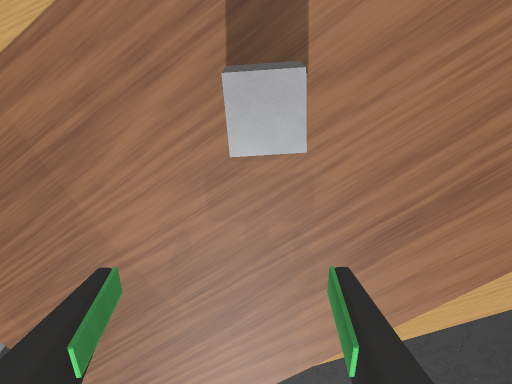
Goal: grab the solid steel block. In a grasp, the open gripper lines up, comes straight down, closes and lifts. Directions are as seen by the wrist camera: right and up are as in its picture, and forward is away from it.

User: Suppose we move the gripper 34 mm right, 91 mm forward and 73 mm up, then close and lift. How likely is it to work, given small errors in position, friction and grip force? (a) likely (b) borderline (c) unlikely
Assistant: c

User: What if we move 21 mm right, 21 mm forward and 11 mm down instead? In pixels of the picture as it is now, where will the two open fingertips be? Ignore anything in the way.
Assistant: [198, 296] and [373, 295]

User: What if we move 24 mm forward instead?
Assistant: [144, 264] and [315, 263]

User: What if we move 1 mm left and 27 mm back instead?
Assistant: [70, 307] and [345, 306]

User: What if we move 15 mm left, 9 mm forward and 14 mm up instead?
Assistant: [87, 230] and [278, 229]
